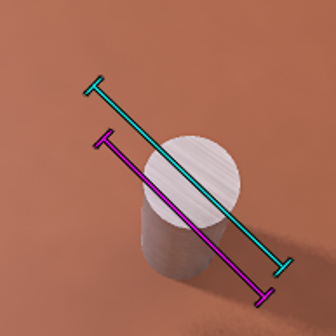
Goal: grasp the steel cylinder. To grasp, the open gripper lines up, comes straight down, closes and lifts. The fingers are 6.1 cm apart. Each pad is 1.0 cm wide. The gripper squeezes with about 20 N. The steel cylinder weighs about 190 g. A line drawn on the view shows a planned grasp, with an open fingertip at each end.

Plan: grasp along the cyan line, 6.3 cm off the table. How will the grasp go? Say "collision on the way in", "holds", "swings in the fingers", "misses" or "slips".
misses
